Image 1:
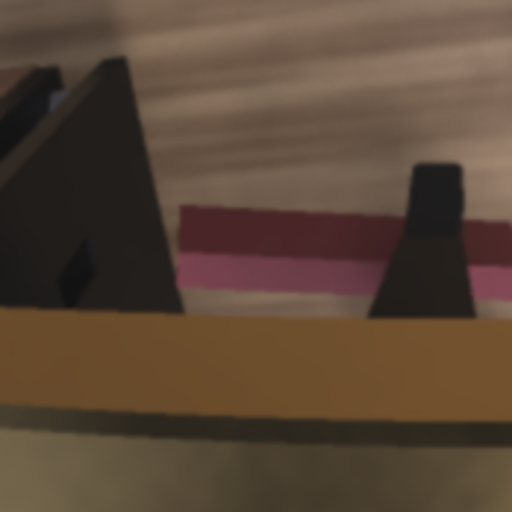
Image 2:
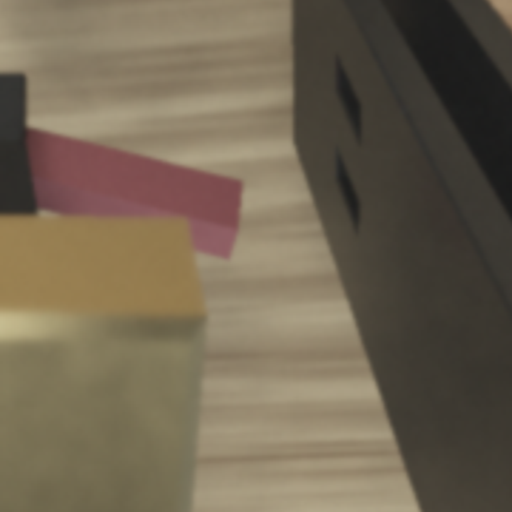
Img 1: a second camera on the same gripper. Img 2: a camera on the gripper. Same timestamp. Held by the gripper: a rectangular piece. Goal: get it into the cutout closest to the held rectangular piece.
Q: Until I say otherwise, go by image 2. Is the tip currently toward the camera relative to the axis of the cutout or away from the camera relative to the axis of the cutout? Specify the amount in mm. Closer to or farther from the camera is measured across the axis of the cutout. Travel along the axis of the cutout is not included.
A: 2 mm away

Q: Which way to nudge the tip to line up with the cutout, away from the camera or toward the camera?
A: Toward

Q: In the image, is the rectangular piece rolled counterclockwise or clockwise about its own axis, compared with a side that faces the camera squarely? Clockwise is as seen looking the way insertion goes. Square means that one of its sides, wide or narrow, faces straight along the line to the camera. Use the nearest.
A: Clockwise

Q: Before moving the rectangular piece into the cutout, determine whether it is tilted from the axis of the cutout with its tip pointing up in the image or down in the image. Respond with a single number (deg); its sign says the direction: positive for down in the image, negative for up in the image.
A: 19

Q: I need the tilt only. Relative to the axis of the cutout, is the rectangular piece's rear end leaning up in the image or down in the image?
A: Up

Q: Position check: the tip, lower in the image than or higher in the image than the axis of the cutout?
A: Lower

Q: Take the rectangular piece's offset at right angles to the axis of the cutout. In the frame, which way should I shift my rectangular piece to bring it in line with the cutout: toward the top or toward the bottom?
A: top

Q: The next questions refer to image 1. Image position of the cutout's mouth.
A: (78, 275)

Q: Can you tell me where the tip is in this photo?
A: (178, 244)

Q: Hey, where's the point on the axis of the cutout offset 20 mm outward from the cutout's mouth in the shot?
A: (215, 263)

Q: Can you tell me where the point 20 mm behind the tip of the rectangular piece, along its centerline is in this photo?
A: (325, 252)

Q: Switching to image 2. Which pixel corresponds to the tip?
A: (237, 219)

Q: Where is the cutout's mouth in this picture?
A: (346, 189)

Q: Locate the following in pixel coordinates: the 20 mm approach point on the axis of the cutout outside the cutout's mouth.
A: (204, 200)

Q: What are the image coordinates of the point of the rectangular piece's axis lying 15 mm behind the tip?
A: (135, 193)

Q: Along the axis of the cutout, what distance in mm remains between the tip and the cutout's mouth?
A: 16 mm

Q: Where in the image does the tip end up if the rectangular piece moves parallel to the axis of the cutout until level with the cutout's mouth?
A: (347, 211)

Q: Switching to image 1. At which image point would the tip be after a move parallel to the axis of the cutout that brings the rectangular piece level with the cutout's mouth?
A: (71, 254)
